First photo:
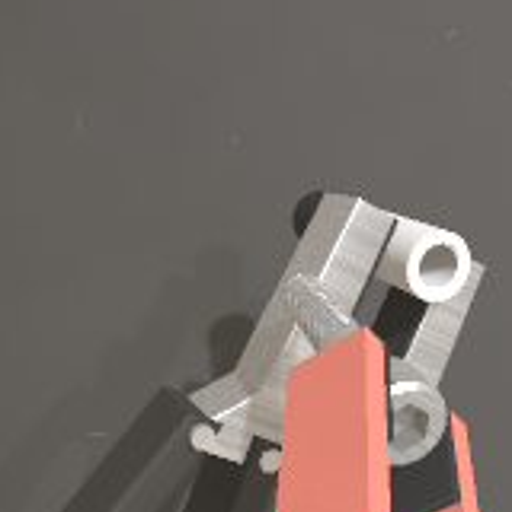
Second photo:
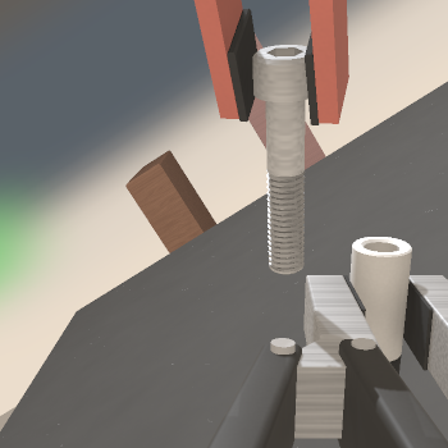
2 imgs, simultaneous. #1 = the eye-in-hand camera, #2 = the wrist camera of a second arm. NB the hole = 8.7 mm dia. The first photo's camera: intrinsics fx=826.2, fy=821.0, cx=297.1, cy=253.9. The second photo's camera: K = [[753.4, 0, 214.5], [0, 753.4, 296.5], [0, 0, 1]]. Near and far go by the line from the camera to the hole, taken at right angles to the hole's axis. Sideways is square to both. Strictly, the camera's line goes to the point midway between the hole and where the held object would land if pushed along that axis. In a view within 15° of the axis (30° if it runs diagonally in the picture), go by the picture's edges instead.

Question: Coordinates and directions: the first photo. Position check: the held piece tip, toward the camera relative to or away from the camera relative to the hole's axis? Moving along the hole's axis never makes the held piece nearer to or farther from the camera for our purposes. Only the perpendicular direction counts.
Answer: Toward

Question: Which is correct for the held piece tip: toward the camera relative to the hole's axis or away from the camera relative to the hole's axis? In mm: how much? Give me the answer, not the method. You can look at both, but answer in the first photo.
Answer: 25 mm toward

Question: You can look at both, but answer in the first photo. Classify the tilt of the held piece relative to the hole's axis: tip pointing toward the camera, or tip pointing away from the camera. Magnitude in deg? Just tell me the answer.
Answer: 2.9 degrees away

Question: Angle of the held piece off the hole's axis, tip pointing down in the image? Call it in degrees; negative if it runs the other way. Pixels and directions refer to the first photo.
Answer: -9.0
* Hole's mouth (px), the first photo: (440, 267)
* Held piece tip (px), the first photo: (302, 293)
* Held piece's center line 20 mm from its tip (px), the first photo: (338, 340)
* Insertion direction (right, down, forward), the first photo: [-0.39, -0.21, 0.90]
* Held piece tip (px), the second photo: (286, 266)
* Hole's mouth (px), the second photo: (382, 245)
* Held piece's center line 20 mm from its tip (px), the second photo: (285, 183)
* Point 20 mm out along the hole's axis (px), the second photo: (389, 163)
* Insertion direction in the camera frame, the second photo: [0.01, 0.92, 0.39]
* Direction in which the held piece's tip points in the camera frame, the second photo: [0.06, 0.84, 0.53]
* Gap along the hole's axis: 1 mm
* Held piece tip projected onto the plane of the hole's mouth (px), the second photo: (286, 269)
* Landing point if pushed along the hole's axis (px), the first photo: (301, 292)

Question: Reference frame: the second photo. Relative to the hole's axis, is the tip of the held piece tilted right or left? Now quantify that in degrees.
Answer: 1.3 degrees right
